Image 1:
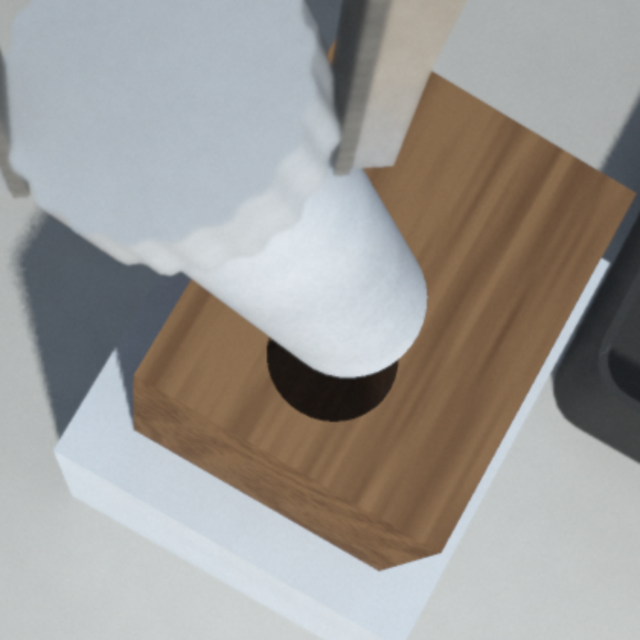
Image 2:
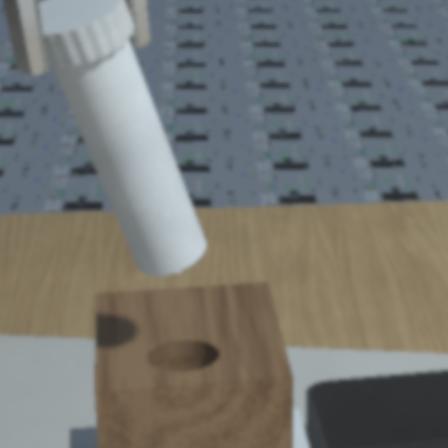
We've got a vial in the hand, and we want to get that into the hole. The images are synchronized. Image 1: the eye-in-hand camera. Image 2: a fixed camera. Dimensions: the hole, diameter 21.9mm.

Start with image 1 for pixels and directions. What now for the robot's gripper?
Tilt the vial's back end 20 degrees to the right and 2 degrees toward the top of the picture, pivoting on its leading end. Shift the vial 2.2 mm to the right. Then push it straight in.
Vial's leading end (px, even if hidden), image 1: (352, 302)
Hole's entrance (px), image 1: (332, 355)
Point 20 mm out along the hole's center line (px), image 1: (352, 327)
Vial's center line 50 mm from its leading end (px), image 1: (261, 202)
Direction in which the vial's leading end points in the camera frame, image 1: [0.22, 0.08, 0.97]
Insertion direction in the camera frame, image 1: [-0.13, 0.12, 0.98]
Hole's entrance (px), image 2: (183, 355)
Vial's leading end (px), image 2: (172, 255)
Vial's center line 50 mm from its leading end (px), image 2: (116, 116)
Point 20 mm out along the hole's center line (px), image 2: (181, 295)
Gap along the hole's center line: 33.6 mm
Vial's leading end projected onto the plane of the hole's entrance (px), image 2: (176, 357)
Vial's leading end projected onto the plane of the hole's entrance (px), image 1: (319, 353)
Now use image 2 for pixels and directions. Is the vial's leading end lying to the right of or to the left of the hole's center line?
Left
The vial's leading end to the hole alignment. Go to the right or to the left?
Right
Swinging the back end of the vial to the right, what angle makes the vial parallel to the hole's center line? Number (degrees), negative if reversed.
16
